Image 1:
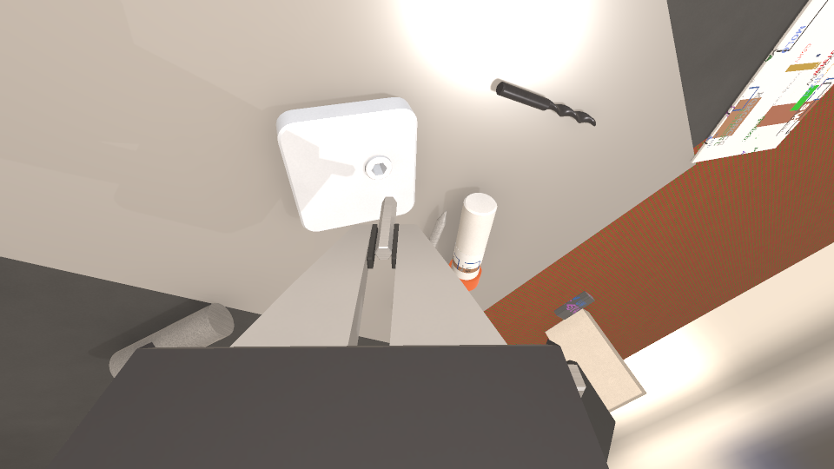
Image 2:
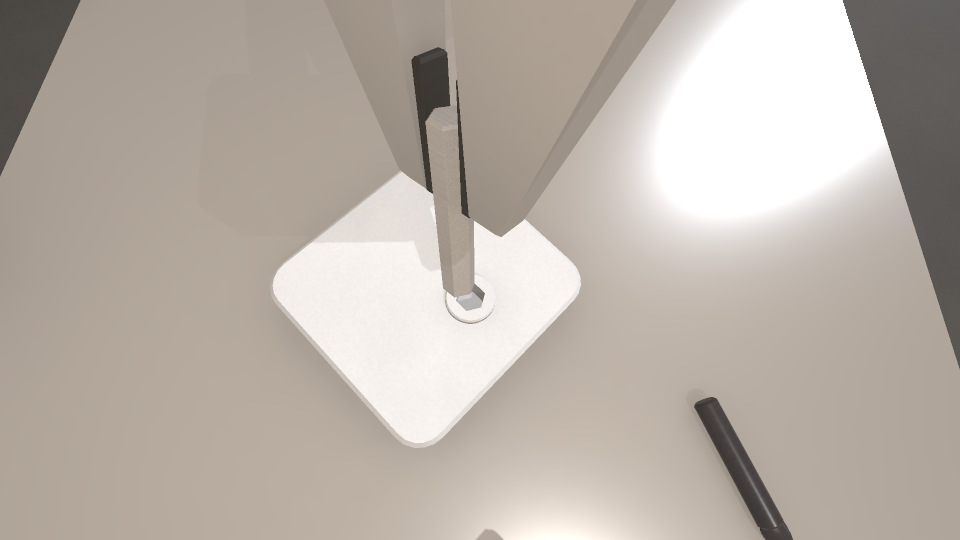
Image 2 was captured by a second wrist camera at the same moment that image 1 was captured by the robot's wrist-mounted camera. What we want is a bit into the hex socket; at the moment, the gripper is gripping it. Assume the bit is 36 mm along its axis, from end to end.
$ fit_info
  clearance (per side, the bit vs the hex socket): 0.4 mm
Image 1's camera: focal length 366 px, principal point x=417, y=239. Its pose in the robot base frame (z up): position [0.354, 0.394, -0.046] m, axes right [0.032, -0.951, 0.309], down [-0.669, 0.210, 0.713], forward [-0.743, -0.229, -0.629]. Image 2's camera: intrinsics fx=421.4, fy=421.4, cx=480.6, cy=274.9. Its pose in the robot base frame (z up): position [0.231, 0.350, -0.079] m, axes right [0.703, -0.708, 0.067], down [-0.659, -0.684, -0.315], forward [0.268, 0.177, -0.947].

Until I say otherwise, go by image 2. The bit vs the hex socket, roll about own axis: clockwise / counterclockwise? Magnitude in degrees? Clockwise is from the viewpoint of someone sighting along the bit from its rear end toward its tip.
0°

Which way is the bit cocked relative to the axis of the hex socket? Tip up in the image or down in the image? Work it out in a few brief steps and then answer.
Tip at x=459, y=286
30 mm back along its center line: x=451, y=155
If it were straight, that would be at x=463, y=219
The difference has a component of 71.6 px up in the image
At about 6.45 px/mm, that's 71.6 / 6.45 = 11.1 mm
Its rear end leans asin(11.1 / 30) = 22° that way, so its tip points down in the image
Final answer: down

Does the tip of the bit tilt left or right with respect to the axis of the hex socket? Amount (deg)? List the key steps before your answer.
Tip at x=459, y=286
30 mm back along its center line: x=451, y=155
If it were straight, that would be at x=463, y=219
The difference has a component of 12.9 px left
At about 7.32 px/mm, that's 12.9 / 7.32 = 1.8 mm
Its rear end leans asin(1.8 / 30) = 3° that way, so its tip points right
Final answer: right, 3°
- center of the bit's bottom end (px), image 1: x=389, y=202
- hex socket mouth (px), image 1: x=379, y=169
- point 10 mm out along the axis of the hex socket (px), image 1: x=384, y=183
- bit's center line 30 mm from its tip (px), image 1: x=384, y=243
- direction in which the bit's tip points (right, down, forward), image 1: [-0.01, -0.58, 0.82]
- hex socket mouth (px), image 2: x=470, y=296
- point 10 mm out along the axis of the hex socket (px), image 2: x=472, y=284
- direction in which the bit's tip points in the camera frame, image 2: [0.00, 0.64, 0.76]
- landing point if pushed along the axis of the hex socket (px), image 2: x=457, y=307
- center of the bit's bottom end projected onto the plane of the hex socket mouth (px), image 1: x=379, y=176
